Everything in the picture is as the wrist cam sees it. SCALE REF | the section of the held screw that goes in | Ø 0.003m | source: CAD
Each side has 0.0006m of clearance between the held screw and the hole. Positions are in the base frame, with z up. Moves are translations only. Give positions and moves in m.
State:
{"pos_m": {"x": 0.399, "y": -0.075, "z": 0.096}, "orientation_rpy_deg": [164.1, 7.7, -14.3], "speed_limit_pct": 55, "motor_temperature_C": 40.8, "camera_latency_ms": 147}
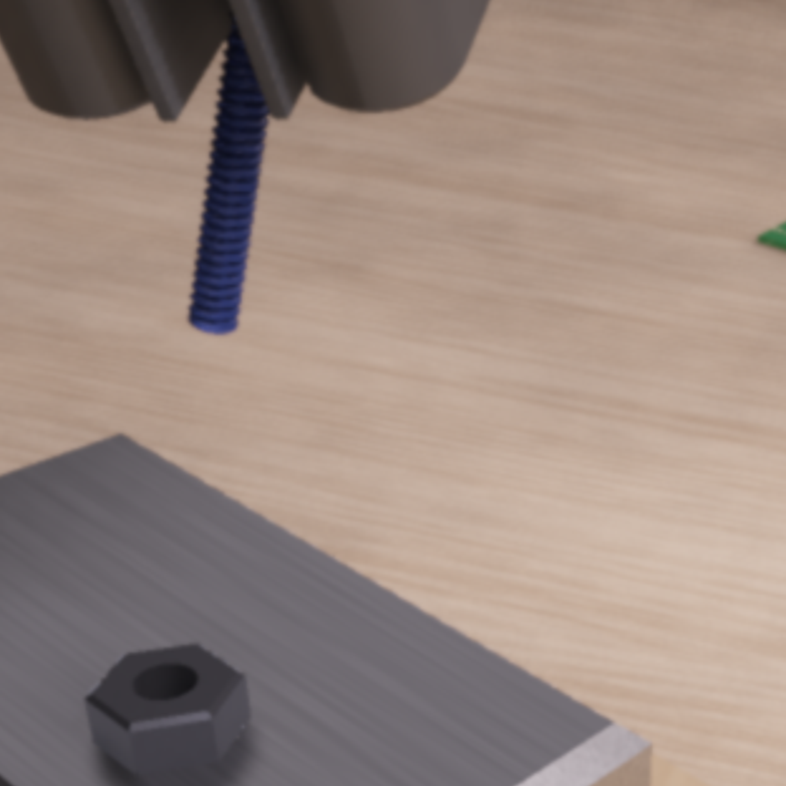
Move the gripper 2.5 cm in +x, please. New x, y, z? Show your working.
Now at {"x": 0.399, "y": -0.075, "z": 0.096}
Move by {"x": 0.025, "y": 0.000, "z": 0.000}
x: 0.399 + 0.025 = 0.424
y: -0.075 + 0.000 = -0.075
z: 0.096 + 0.000 = 0.096
Answer: {"x": 0.424, "y": -0.075, "z": 0.096}
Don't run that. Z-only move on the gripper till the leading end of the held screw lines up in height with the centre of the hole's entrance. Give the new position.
{"x": 0.399, "y": -0.075, "z": 0.070}
